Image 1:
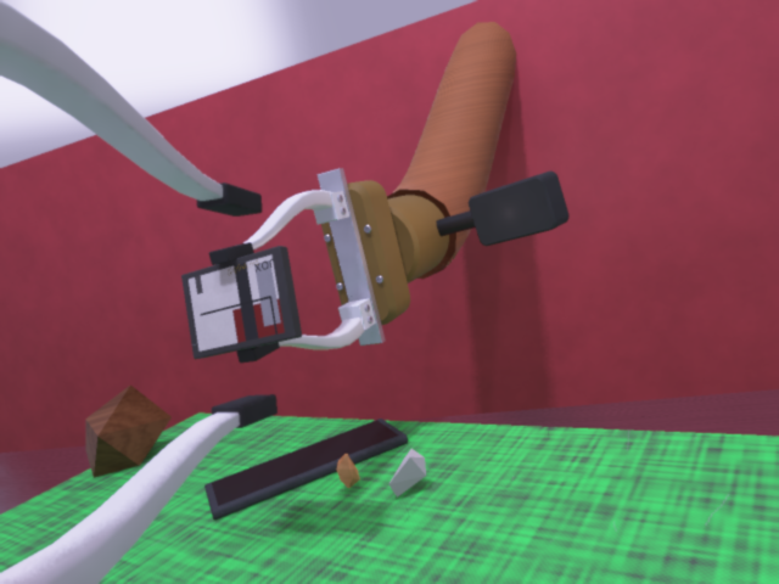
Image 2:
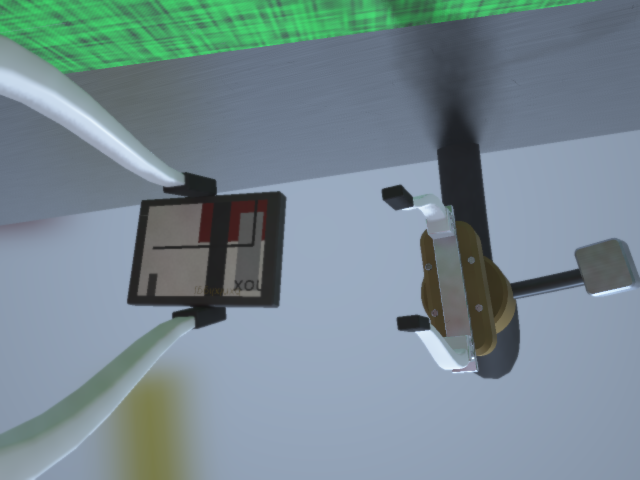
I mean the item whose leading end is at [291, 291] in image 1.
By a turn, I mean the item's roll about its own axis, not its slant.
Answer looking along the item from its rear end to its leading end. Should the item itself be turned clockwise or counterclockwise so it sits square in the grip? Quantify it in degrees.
14 degrees clockwise
